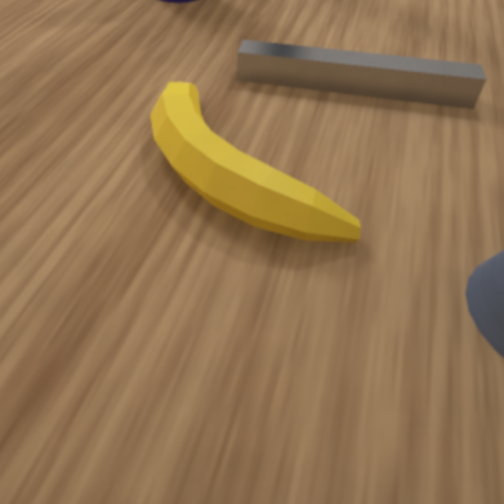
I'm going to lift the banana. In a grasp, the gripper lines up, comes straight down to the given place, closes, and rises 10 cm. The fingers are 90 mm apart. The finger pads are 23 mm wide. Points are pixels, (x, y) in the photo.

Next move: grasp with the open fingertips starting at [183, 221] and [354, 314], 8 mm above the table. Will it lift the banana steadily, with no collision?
No.
